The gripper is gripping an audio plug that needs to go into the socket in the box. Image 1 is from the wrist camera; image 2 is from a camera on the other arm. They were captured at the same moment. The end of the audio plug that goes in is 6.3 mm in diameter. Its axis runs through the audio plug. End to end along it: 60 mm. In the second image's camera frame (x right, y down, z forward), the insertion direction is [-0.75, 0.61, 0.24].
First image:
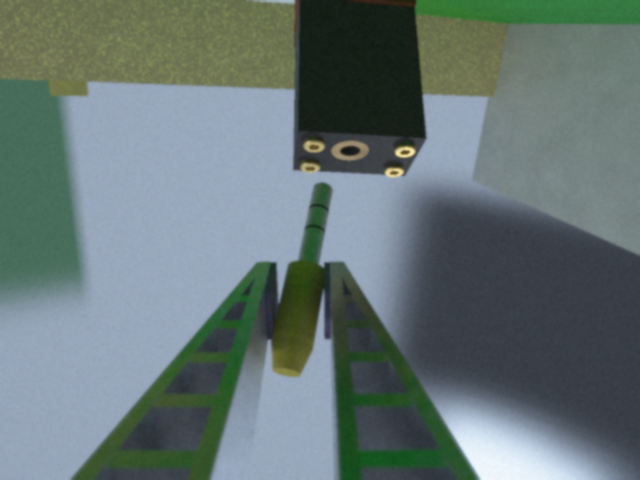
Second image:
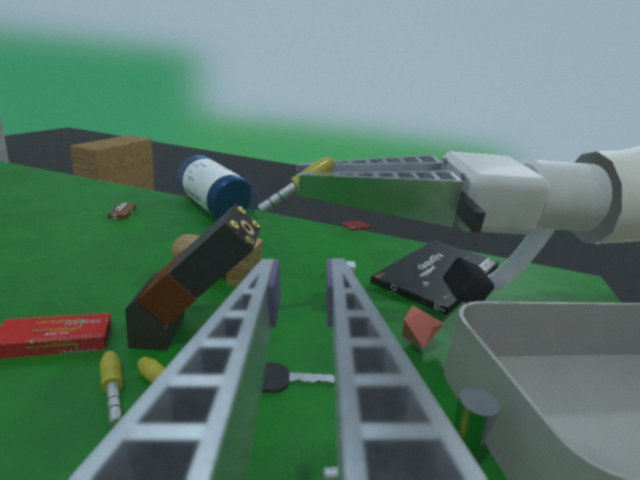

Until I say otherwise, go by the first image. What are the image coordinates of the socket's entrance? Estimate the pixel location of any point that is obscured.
(350, 150)
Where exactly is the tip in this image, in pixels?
(323, 186)
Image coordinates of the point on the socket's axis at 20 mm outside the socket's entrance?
(351, 207)
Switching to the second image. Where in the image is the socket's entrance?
(247, 227)
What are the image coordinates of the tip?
(259, 209)
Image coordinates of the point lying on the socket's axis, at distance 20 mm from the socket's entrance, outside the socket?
(268, 208)
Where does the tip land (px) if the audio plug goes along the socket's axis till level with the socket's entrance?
(247, 221)
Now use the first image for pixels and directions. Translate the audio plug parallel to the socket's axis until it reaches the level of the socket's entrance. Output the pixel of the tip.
(323, 152)
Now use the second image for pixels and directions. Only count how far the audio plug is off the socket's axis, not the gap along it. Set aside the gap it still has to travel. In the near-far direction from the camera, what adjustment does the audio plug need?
Move it nearer the camera.
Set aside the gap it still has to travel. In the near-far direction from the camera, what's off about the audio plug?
It's too far from the camera.
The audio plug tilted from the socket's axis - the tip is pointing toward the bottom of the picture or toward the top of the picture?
Up
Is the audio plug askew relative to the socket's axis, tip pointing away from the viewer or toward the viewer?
Toward
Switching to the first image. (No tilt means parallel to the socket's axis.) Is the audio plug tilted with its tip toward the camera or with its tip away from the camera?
It's tilted 11° with its tip away from the camera.
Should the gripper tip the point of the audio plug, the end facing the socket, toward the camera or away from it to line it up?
Toward the camera
